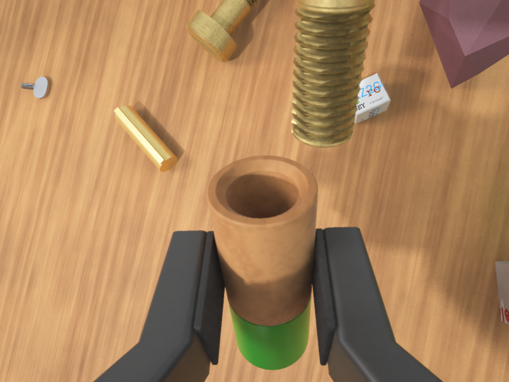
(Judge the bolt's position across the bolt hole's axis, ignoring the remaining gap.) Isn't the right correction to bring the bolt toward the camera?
Yes

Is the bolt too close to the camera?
No.

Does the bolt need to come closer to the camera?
Yes.

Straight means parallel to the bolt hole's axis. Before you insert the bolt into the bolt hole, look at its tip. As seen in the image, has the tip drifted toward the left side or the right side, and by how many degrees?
The left side, 1.6 degrees

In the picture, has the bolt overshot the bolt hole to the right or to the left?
It has overshot to the right.

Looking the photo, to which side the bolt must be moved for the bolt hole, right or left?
Left

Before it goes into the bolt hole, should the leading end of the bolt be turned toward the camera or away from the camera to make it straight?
toward
